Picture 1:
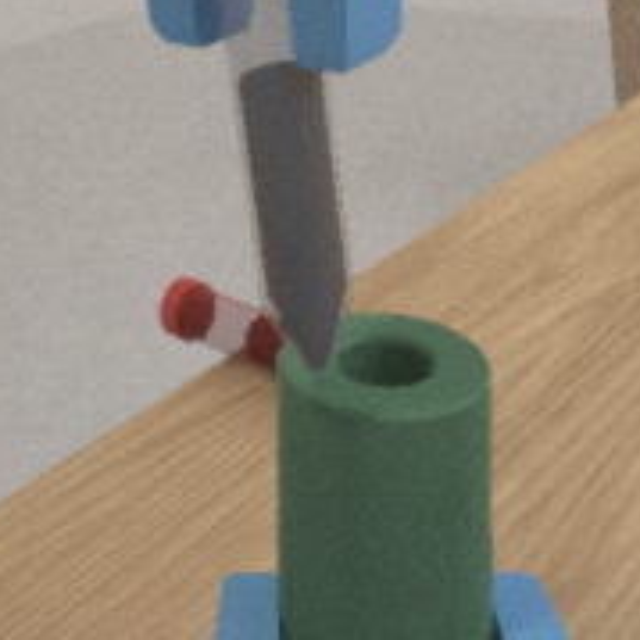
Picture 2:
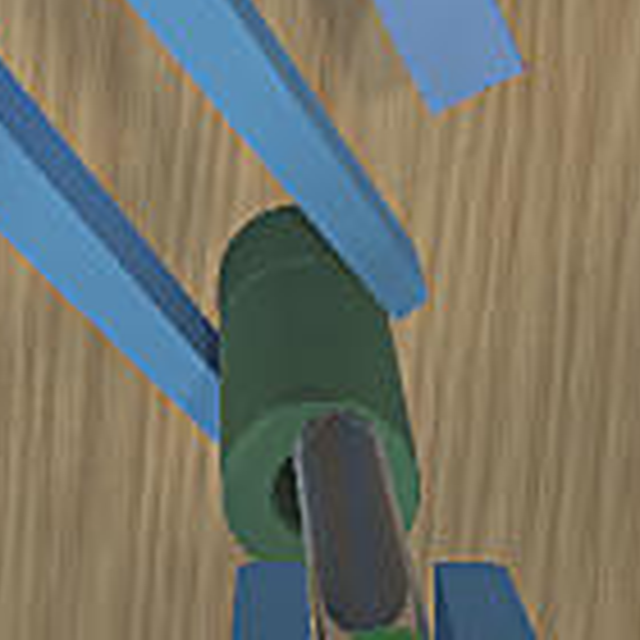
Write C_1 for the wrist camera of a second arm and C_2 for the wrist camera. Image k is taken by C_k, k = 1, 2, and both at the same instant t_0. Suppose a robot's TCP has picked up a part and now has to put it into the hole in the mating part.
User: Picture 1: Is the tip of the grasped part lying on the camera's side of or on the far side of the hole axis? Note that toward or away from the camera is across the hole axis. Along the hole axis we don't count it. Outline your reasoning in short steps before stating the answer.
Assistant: Picture 1: tip at [318, 371], hole at [383, 358]
Picture 2: tip at [332, 417], hole at [321, 492]
Let g be the gap along the axis, d the offset away from picture 1's camera, and s the offset to the right in picture 1
s ≈ -6.8 mm
In picture 1 it looks -1.5 mm out along the axis: 0.9 g + 0.44 d + 0.01 s = -1.5
In picture 2 it looks 2.1 mm across the axis (right is positive): 0.44 d - 0.9 s = 2.1
Solving: g = 2.9 mm, d = -9.1 mm
=> camera's side
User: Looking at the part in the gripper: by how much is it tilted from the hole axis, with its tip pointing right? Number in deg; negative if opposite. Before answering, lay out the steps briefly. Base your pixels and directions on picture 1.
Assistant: Tip at [318, 371]
30 mm back along its center line: [281, 95]
If it were straight, that would be at [318, 76]
The difference has a component of 34.0 px left
At about 10.0 px/mm, that's 34.0 / 10.0 = 3.4 mm
Its tail end leans asin(3.4 / 30) = 7° that way, so its tip points right
=> 7
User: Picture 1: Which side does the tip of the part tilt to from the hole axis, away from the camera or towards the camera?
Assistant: away
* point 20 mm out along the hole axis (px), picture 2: [337, 638]
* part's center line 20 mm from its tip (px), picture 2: [350, 515]
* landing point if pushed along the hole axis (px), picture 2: [330, 400]
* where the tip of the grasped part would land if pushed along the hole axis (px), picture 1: [318, 399]
